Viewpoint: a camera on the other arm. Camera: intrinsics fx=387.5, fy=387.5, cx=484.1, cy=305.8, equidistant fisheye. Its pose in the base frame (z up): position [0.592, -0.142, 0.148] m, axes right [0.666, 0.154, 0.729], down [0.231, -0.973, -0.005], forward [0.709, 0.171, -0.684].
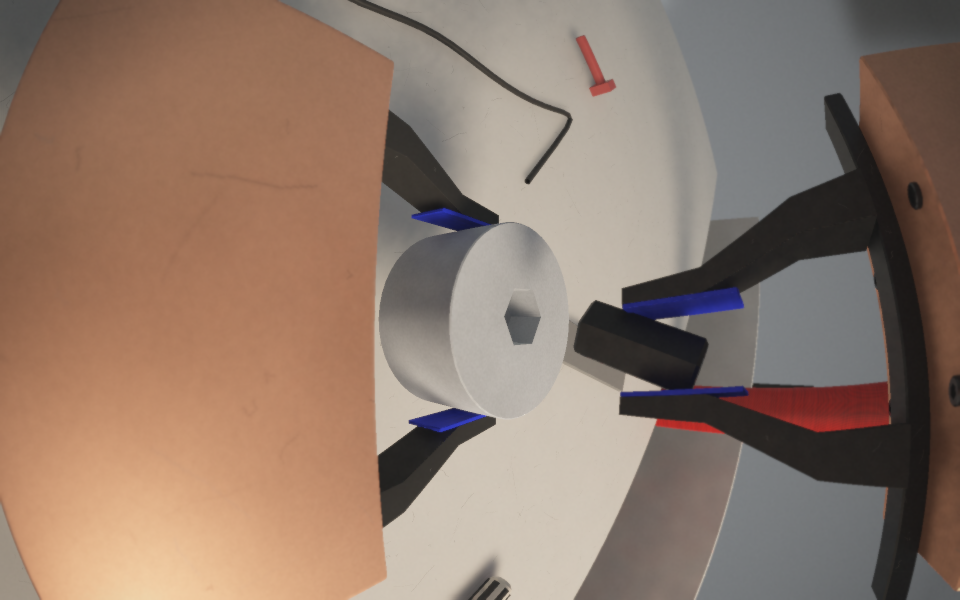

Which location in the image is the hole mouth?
(523, 316)

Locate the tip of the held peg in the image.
(586, 327)

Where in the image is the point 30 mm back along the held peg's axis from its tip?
(688, 366)

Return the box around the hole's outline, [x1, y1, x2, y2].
[505, 288, 540, 345]

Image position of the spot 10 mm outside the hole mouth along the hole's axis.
(551, 317)

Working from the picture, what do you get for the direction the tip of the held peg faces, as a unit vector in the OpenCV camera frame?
[-0.77, -0.30, 0.57]

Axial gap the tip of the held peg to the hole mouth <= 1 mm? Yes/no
no

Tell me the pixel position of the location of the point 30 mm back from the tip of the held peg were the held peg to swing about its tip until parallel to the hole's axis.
(693, 330)

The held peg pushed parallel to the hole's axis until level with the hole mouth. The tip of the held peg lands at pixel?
(520, 325)

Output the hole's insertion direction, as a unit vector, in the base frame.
[-0.04, -0.01, -1.00]

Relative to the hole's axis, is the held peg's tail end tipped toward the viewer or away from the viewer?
away

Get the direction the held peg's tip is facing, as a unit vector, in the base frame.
[-0.18, 0.27, -0.94]

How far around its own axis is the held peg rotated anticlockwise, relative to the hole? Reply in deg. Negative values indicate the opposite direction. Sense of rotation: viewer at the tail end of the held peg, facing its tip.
-15

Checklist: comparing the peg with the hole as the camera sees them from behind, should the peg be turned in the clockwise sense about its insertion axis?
No

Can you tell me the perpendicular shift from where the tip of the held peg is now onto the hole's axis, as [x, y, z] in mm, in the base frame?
[1.2, 3.0, -0.1]

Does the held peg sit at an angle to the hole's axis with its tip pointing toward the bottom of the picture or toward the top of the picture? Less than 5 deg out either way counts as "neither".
up

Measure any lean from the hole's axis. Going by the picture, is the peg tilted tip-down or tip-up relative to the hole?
tip-up

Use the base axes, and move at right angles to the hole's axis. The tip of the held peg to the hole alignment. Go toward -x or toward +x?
+x

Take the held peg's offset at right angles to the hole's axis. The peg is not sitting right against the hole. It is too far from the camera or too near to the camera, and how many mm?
Too near to the camera, by 1.7 mm.

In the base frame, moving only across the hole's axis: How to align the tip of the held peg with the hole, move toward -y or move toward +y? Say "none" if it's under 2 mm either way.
+y
